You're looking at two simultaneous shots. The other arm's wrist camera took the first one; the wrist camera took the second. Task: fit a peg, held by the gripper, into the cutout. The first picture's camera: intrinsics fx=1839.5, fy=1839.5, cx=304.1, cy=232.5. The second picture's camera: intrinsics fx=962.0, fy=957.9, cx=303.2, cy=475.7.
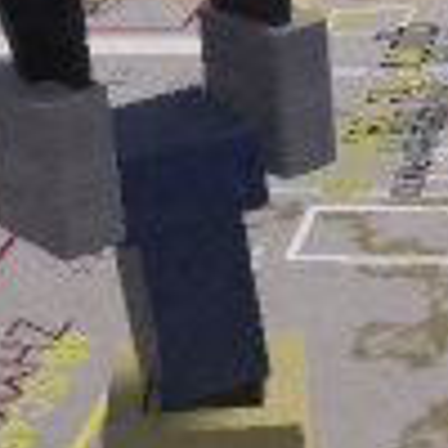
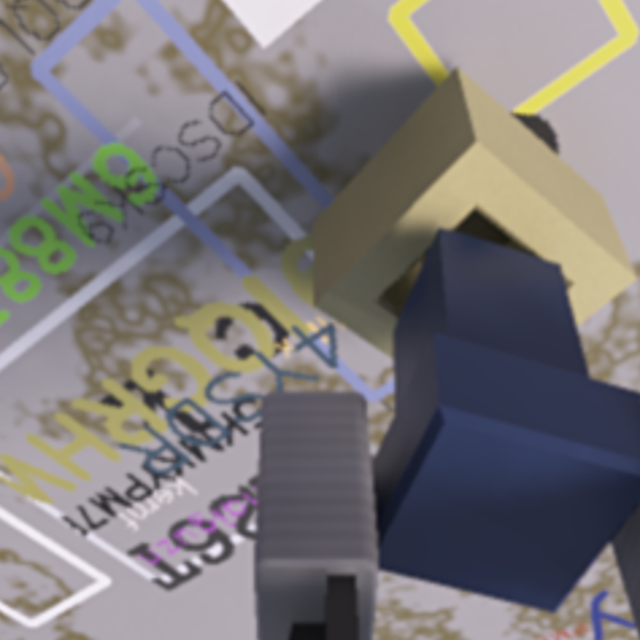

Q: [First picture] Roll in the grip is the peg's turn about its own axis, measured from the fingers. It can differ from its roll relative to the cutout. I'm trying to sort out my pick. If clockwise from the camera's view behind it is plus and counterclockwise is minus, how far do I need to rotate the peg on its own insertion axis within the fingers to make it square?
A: -17°
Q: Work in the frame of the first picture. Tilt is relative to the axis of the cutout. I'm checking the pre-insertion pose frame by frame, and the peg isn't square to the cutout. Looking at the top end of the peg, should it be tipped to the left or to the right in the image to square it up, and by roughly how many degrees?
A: To the right, about 4°
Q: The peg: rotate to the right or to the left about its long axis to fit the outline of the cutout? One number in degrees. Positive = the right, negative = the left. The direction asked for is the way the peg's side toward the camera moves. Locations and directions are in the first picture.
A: -22
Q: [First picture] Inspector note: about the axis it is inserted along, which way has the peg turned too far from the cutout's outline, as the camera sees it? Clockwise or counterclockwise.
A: counterclockwise
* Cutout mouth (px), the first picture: (206, 380)
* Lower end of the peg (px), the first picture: (204, 375)
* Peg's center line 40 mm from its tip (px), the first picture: (159, 140)
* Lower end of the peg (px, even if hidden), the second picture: (473, 295)
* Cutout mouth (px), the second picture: (473, 292)
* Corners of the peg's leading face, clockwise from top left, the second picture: (442, 231), (550, 264), (501, 353), (401, 324)
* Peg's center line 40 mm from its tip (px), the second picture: (500, 505)
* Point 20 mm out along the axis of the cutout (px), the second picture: (493, 389)
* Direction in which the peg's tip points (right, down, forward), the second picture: [0.06, -0.68, 0.73]
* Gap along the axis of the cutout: 0.8 mm
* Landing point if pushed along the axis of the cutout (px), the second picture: (472, 291)
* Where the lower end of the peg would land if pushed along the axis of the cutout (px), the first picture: (205, 380)
